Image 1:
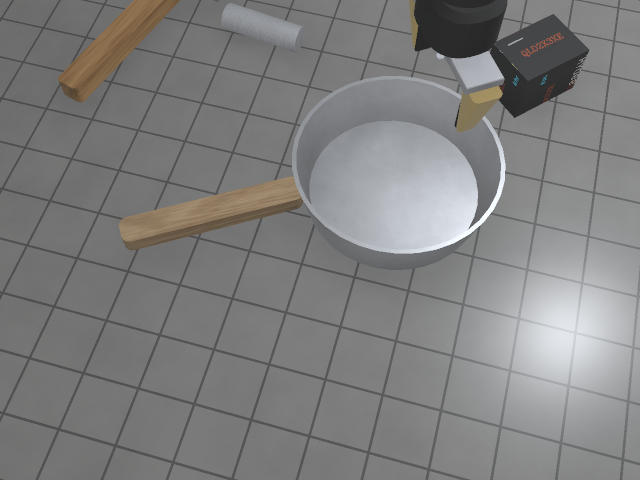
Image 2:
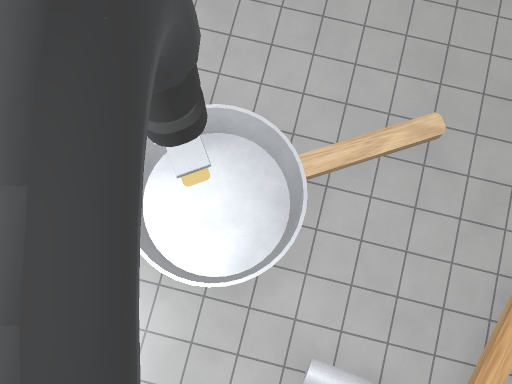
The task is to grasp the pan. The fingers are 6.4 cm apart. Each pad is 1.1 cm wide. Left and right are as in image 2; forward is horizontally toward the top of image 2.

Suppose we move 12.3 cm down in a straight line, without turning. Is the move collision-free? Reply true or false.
true
